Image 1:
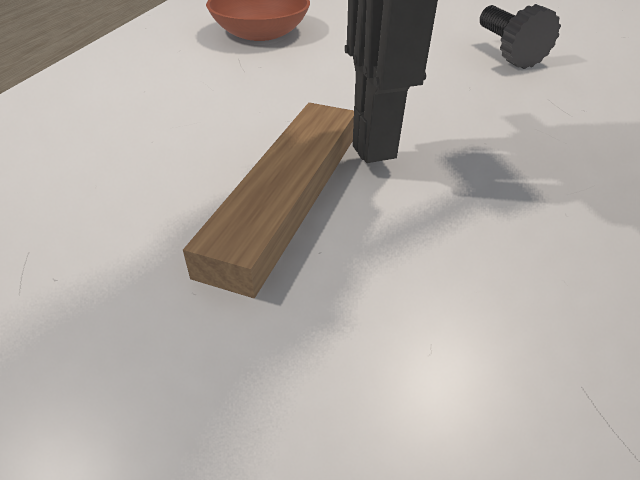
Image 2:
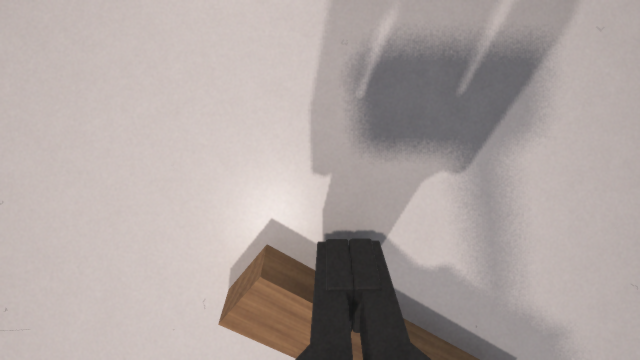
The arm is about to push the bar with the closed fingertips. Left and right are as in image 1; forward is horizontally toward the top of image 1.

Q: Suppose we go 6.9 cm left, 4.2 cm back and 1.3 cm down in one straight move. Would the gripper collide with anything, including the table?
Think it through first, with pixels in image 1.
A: Path of the gripper's tip: [374, 150] to [256, 209]
Height above the table: 1.0 cm to -0.3 cm
After 0.9 cm, a finger hits the bar at [341, 133].
Answer: Yes
